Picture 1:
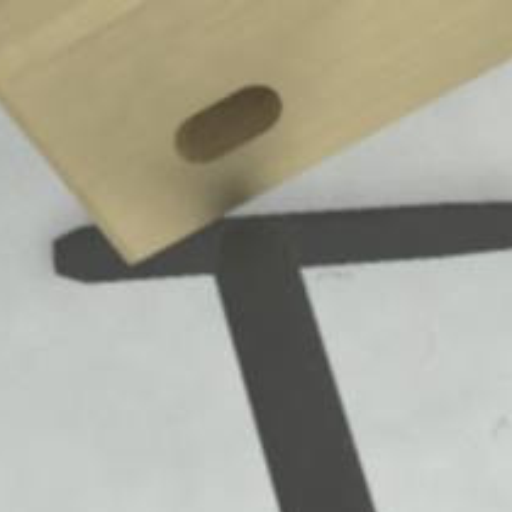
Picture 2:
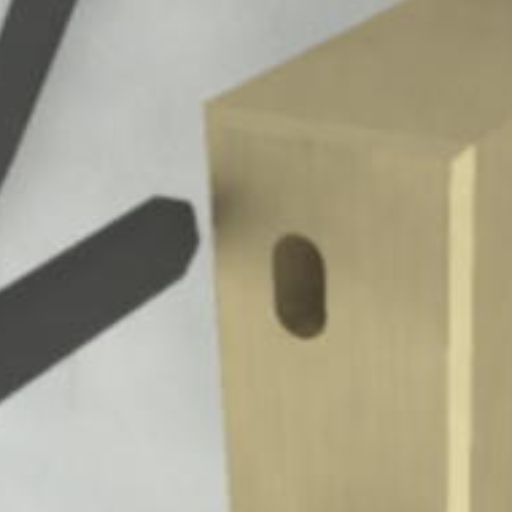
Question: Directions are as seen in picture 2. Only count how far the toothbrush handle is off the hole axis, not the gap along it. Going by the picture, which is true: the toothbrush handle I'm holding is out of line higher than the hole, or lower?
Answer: higher

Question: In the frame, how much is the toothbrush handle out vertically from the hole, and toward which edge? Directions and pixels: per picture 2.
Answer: 10.5 mm, toward the top edge

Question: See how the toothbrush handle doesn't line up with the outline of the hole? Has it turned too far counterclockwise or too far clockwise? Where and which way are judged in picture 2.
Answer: counterclockwise

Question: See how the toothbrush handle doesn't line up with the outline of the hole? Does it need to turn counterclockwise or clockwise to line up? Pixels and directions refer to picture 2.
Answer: clockwise

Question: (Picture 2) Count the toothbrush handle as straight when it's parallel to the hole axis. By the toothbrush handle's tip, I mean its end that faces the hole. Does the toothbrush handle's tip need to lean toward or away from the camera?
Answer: It needs to lean toward the camera.

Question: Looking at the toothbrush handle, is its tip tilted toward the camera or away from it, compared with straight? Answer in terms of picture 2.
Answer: away

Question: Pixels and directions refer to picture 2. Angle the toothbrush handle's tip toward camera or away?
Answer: toward

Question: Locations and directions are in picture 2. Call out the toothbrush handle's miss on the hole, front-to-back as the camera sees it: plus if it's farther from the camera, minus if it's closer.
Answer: +7.8 mm

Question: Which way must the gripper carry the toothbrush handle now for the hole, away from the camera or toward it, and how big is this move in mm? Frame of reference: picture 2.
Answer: Toward the camera, 7.8 mm.

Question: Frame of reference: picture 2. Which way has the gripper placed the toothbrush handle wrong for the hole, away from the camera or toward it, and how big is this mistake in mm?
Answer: Away from the camera, 7.8 mm.
